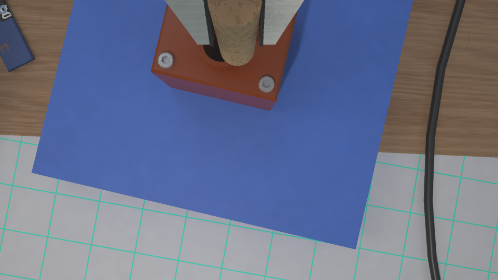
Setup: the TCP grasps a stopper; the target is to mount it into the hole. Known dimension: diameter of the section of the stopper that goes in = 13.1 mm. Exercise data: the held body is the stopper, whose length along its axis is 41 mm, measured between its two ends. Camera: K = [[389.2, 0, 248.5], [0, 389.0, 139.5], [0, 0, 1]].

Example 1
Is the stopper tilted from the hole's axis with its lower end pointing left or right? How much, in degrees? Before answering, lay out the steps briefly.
Lower end at (237,49)
30 mm back along its center line: (235,16)
If it were straight, that would be at (234,22)
The difference has a component of 0.8 px right
At about 3.56 px/mm, that's 0.8 / 3.56 = 0.2 mm
Its top leans asin(0.2 / 30) = 0° that way
Answer: 0°
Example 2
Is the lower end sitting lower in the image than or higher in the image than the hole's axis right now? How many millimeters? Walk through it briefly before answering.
Lower end at (237,49), hole at (221,43)
Gap along the axis ≈ 7.4 mm
Pushed straight in, it lands at (237,53)
Its miss has a component of 10.2 px toward the bottom of the picture
Scale that way ≈ 2.64 px/mm
Offset = 10.2 / 2.64 = 3.9 mm
Answer: Lower, 3.9 mm
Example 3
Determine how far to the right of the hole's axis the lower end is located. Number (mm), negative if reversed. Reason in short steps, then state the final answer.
Lower end at (237,49), hole at (221,43)
Gap along the axis ≈ 7.4 mm
Pushed straight in, it lands at (237,53)
Its miss has a component of 16.7 px right
Scale that way ≈ 2.65 px/mm
Offset = 16.7 / 2.65 = 6.3 mm
Answer: 6.3
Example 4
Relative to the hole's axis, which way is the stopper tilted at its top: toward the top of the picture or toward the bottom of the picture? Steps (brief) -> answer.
Lower end at (237,49)
30 mm back along its center line: (235,16)
If it were straight, that would be at (234,22)
The difference has a component of 5.7 px toward the top of the picture
At about 3.53 px/mm, that's 5.7 / 3.53 = 1.6 mm
Its top leans asin(1.6 / 30) = 3° that way, so its lower end points toward the bottom of the picture
Answer: Up
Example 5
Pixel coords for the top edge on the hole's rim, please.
(221,25)
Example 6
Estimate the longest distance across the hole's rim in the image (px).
36 px
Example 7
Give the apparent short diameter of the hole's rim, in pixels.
36 px
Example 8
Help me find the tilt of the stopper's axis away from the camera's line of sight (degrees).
17°
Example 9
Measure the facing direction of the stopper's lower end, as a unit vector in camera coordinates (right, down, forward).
[-0.01, 0.07, 1.00]
